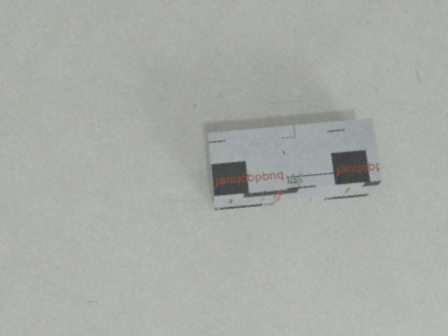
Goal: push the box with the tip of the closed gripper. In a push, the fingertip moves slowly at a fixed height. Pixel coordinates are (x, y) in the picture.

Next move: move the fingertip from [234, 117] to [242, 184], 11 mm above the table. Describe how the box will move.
It slides, and turns counterclockwise by about 35° (seen from above).
